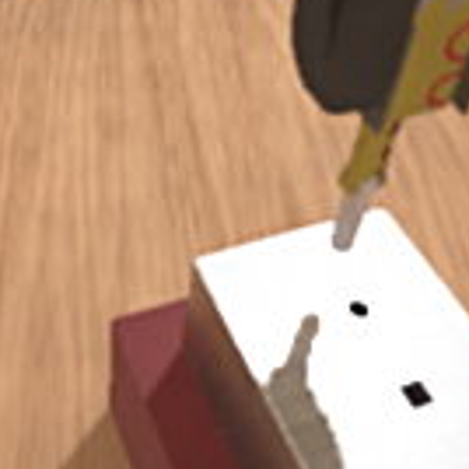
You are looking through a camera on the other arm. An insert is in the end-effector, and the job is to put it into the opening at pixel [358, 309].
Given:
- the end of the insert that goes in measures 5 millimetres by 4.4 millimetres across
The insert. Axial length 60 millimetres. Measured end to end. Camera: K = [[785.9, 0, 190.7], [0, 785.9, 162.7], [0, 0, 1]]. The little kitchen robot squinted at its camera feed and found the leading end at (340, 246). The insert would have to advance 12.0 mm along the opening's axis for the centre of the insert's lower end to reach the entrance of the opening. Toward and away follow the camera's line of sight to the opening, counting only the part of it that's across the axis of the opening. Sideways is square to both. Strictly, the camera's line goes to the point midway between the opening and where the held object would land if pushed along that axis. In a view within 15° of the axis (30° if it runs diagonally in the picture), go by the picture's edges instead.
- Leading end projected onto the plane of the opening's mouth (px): (326, 287)

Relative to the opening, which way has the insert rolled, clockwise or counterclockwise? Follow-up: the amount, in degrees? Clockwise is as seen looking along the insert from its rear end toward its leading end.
Hard to tell from this view: somewhere between 33 degrees clockwise and 6 degrees counterclockwise. I'd look again from closer, or from another side.
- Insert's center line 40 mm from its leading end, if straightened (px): (399, 65)
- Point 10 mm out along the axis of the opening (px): (371, 275)
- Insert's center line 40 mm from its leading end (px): (399, 69)

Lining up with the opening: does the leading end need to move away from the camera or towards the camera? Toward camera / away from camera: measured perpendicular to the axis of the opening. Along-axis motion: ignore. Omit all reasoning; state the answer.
Towards

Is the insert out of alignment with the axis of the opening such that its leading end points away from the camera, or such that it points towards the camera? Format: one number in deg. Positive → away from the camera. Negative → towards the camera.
1

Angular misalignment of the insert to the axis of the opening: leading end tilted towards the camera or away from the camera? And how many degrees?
Away, 1 degree
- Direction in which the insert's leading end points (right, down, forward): [-0.08, 0.71, 0.70]
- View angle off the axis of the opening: 40 degrees
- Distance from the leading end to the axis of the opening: 7 mm
